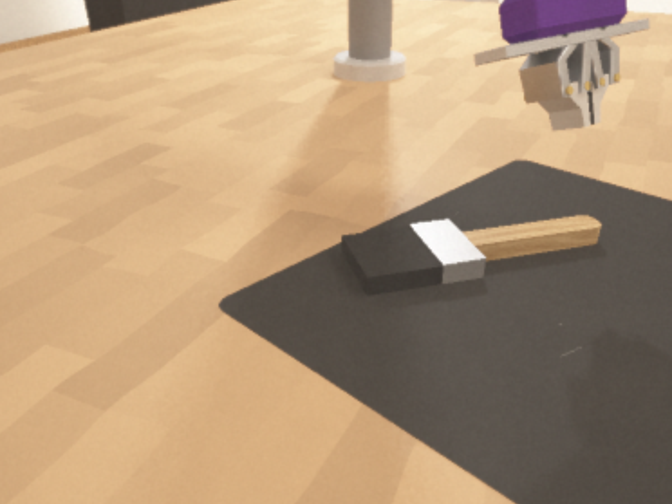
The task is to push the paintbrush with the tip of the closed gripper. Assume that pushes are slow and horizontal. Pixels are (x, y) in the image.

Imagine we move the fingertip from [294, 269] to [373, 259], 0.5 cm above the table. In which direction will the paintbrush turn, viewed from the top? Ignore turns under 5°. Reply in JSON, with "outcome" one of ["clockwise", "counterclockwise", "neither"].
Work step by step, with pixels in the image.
In the image, it goes mostly right.
The center of mass is at [455, 249].
The push's line passes through the center of mass.
Pushing right, through the center of mass, slides it with almost no turn.
Answer: {"outcome": "neither"}
